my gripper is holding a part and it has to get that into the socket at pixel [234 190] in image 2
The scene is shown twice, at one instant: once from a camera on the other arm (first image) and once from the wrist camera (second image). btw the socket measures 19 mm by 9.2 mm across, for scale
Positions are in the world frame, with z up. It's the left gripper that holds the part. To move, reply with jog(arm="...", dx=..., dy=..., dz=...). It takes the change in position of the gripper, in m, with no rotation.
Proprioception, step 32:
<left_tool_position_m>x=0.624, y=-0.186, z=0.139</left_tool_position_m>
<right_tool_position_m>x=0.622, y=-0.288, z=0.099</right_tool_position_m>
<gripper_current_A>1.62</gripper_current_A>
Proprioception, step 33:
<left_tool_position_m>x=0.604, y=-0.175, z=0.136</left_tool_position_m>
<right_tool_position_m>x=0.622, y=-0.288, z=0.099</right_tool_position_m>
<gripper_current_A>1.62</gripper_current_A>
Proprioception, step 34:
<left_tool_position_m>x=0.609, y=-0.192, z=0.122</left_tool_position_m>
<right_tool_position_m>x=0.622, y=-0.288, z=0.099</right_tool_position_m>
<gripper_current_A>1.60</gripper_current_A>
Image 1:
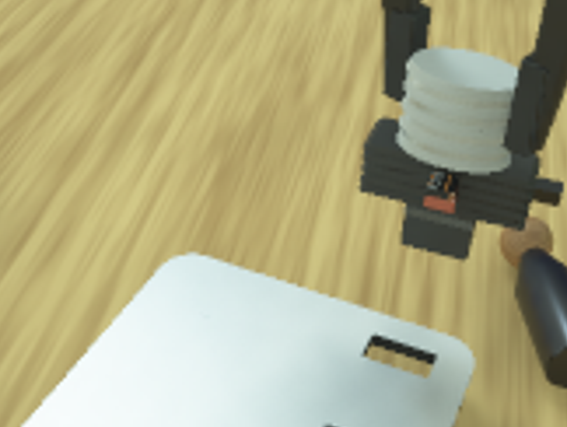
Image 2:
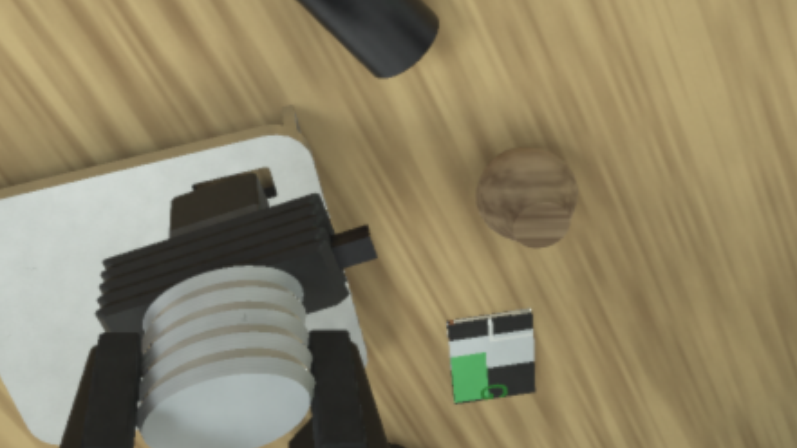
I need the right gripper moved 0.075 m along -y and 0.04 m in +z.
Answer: jog(arm="right", dx=0.000, dy=-0.075, dz=0.040)
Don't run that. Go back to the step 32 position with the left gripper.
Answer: jog(arm="left", dx=0.015, dy=0.006, dz=0.017)
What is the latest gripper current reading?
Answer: 1.60 A
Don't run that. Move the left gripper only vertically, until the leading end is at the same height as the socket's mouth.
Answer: jog(arm="left", dx=0.000, dy=0.000, dz=-0.027)
